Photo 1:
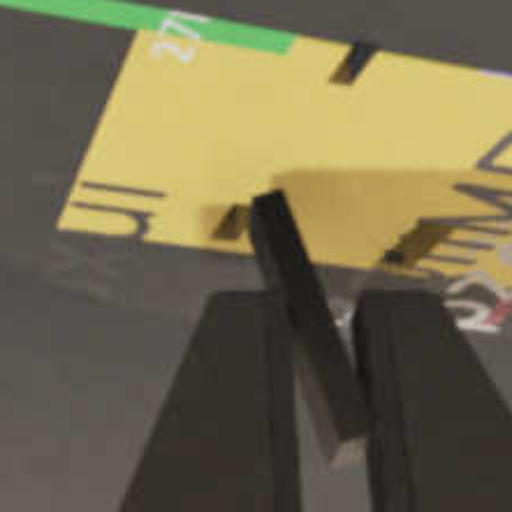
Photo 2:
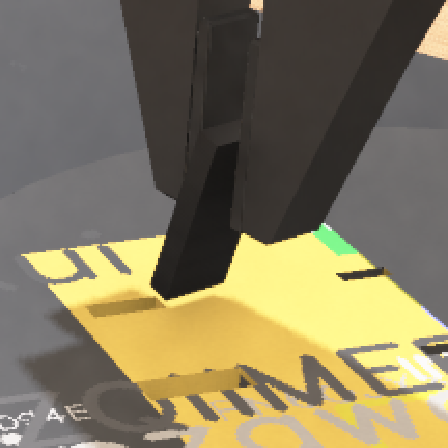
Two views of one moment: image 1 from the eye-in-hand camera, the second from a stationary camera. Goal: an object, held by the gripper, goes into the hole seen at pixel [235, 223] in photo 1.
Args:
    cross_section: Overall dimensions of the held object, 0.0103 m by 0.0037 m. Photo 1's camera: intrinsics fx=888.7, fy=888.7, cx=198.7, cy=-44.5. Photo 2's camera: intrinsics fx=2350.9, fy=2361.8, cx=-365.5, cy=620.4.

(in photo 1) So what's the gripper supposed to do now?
Swing the object's tail end 17° left, pivoting on its tip. Twist it 17° clockwise, as seen from its tail end. Move the object 4 mm left and 8 mm away from the camera. Then slide it straight in.
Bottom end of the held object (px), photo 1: (264, 212)
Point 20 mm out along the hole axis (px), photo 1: (239, 397)
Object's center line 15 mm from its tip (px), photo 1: (312, 341)
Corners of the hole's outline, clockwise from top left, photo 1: (233, 202), (264, 206), (236, 242), (207, 238)
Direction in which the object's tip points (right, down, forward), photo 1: [-0.28, -0.71, 0.64]
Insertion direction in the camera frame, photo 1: [0.00, -0.74, 0.67]
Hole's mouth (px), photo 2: (125, 306)
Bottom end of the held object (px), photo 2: (186, 284)
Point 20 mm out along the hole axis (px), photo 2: (135, 170)
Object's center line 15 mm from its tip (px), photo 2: (216, 196)
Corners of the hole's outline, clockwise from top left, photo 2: (84, 305), (155, 296), (166, 307), (94, 317)
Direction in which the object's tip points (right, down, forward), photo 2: [-0.09, 0.68, 0.73]
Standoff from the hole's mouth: 2 mm
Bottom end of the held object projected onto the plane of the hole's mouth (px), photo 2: (185, 300)
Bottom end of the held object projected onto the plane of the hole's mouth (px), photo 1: (263, 192)
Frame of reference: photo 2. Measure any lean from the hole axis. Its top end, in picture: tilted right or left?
right
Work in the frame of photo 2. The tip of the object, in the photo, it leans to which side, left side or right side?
left
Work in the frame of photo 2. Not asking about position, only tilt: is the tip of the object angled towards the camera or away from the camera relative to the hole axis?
Away
